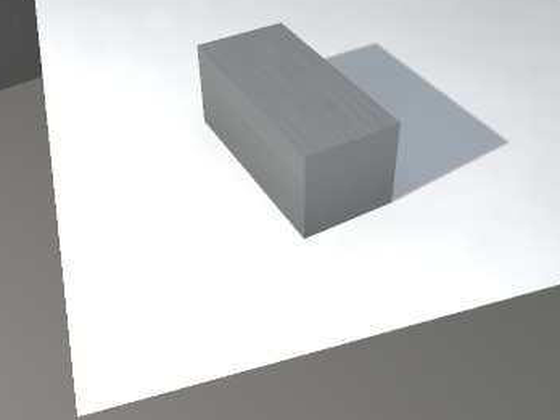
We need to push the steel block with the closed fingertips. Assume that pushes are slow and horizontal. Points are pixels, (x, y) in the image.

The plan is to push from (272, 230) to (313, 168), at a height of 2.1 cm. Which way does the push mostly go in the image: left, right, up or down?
up

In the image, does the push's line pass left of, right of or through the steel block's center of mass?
Right of it

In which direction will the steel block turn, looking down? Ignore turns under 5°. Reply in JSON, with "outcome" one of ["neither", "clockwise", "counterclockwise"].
{"outcome": "counterclockwise"}
